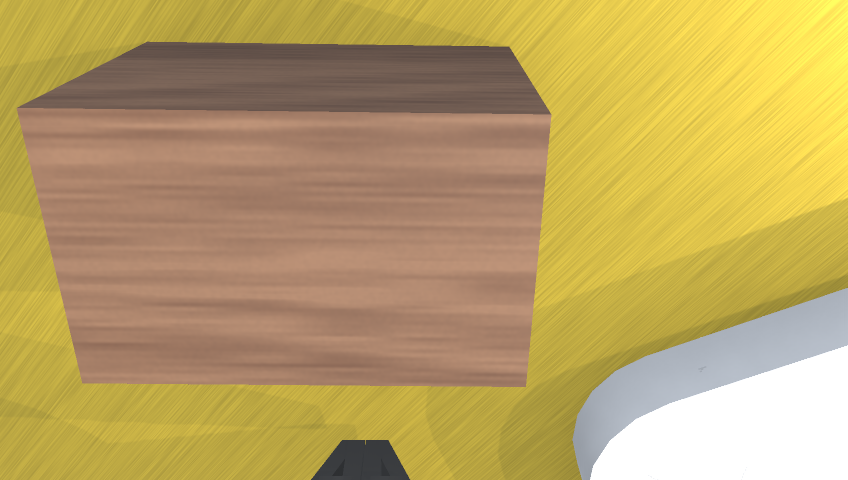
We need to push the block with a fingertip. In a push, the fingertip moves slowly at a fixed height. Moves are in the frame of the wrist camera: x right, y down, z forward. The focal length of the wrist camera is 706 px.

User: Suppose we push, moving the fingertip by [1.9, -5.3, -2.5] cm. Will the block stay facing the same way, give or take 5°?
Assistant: No
